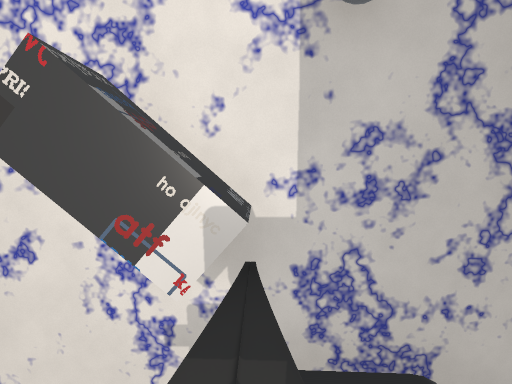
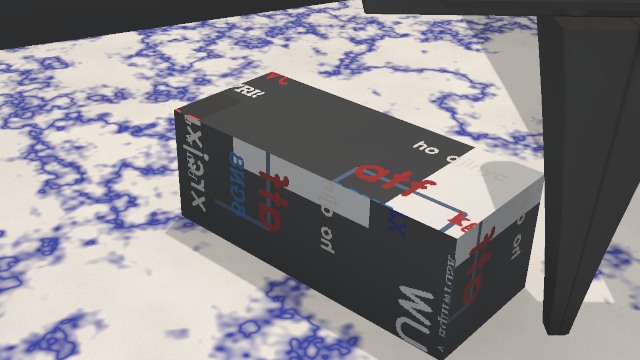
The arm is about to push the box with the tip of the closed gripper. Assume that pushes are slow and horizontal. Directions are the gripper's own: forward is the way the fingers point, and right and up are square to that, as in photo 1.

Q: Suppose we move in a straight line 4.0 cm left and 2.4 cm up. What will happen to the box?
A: It slides, and turns clockwise by about 10° (seen from above).

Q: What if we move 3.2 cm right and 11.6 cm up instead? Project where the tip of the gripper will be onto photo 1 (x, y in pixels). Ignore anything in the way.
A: (303, 62)

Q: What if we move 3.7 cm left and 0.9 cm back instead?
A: (185, 273)

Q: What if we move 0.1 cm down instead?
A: (250, 267)

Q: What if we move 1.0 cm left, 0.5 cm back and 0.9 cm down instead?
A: (234, 282)

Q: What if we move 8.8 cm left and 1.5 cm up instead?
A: (104, 243)
